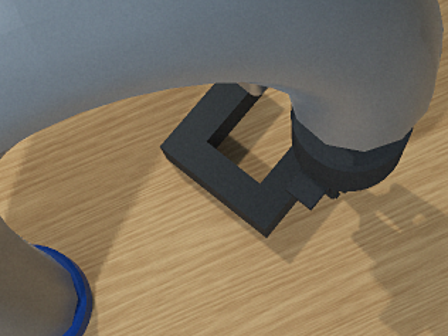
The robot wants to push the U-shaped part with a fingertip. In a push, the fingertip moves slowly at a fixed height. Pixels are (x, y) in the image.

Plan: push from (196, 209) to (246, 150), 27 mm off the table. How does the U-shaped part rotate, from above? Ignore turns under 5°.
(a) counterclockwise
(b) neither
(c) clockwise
b
